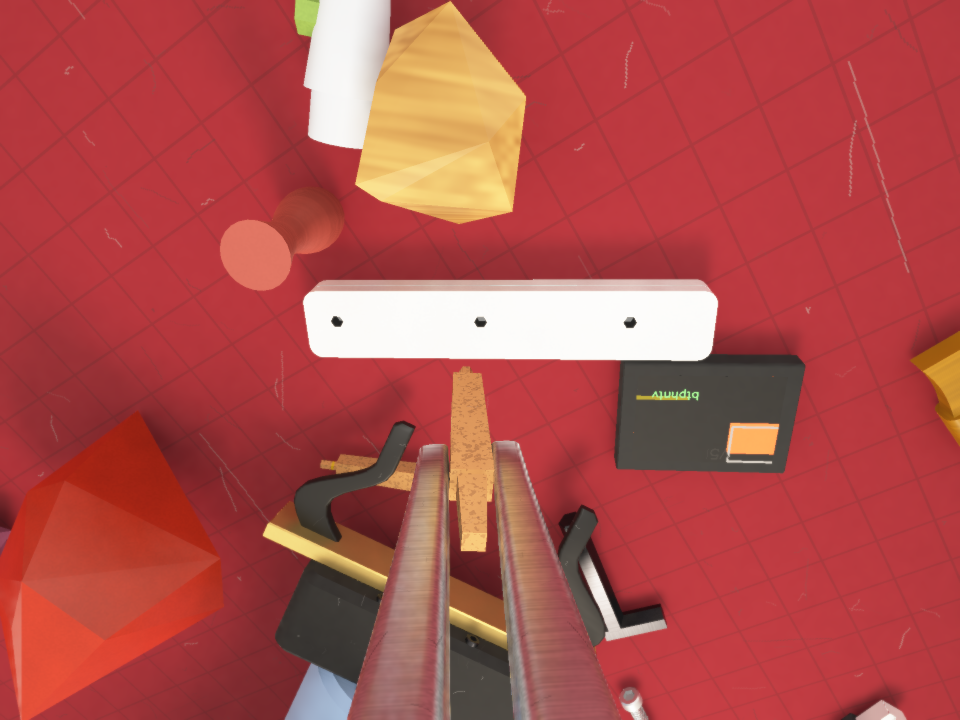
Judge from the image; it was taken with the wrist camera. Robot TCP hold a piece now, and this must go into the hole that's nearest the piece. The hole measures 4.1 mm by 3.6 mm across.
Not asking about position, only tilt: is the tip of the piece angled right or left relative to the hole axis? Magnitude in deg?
left, 8°
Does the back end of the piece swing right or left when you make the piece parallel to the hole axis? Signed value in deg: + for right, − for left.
-8
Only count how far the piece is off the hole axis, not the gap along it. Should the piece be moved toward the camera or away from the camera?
away from the camera
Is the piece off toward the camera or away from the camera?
toward the camera
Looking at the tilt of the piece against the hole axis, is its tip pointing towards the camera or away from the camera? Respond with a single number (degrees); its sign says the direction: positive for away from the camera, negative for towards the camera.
-1
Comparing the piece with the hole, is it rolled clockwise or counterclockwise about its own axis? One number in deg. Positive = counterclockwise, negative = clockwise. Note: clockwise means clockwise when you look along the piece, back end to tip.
-6
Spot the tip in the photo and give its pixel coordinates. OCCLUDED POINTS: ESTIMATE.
[466, 371]
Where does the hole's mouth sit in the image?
[480, 322]
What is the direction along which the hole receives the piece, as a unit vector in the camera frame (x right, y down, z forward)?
[0.09, -0.41, 0.91]
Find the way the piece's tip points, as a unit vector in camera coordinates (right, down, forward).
[-0.04, -0.46, 0.89]
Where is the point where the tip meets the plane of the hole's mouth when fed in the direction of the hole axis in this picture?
[480, 312]
